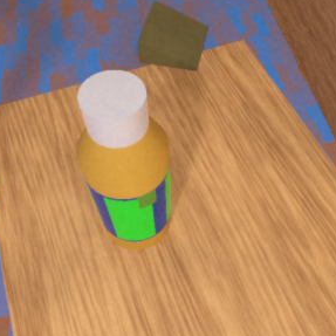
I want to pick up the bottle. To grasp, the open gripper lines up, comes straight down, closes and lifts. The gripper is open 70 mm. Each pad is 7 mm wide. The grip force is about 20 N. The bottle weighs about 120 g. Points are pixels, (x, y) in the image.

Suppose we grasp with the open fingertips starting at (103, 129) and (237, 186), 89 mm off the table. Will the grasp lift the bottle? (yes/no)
no
